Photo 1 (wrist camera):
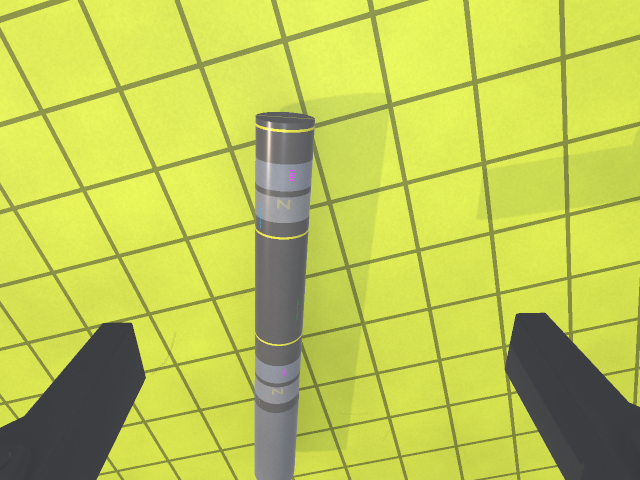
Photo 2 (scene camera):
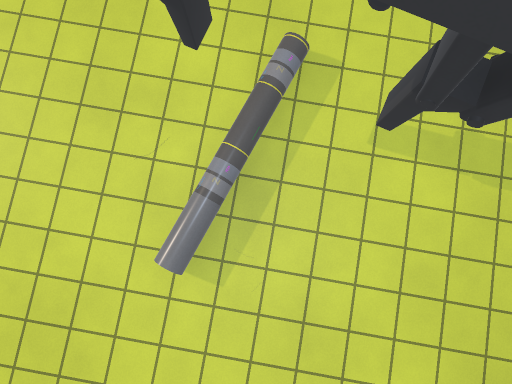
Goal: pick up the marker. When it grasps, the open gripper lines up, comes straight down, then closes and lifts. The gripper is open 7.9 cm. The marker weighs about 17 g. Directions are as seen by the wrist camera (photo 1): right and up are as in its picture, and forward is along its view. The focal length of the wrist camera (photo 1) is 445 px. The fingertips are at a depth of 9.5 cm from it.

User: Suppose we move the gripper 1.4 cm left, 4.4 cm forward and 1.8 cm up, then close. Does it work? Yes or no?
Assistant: Yes

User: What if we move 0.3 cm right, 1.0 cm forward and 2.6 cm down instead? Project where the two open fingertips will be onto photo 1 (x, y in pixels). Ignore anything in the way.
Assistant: (170, 453) and (506, 445)

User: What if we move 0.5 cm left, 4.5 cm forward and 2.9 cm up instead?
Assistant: (181, 224) and (432, 218)

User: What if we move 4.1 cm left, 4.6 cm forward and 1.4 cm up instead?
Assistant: (70, 270) and (318, 265)

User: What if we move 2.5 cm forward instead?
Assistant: (178, 328) and (471, 321)

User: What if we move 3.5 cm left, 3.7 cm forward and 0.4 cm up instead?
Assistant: (73, 306) and (339, 299)

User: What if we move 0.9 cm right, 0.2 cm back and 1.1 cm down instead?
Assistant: (177, 408) and (555, 399)
